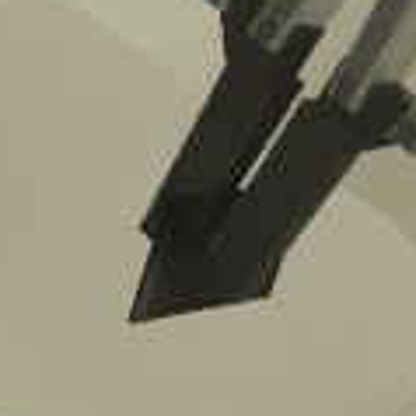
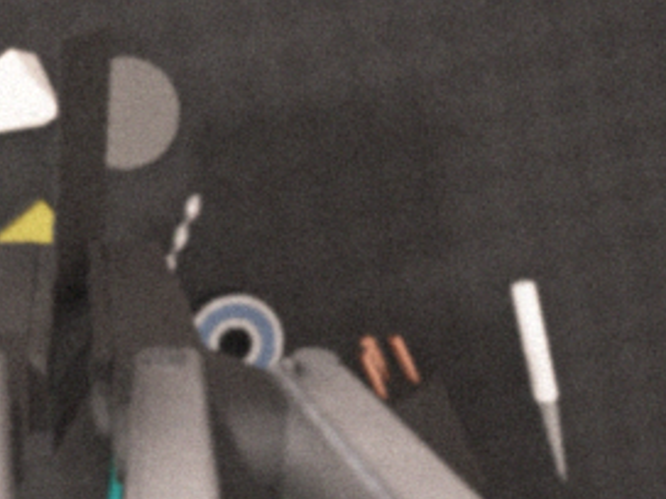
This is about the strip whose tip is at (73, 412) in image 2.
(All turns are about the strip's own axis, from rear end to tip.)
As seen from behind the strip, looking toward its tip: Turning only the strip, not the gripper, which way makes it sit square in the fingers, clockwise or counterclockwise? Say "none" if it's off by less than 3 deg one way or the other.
Counterclockwise
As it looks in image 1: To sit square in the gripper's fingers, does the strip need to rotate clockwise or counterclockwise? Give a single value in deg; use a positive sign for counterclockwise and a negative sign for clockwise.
-15
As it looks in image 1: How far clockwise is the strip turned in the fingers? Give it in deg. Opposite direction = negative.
-15
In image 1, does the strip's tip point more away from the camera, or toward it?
Toward
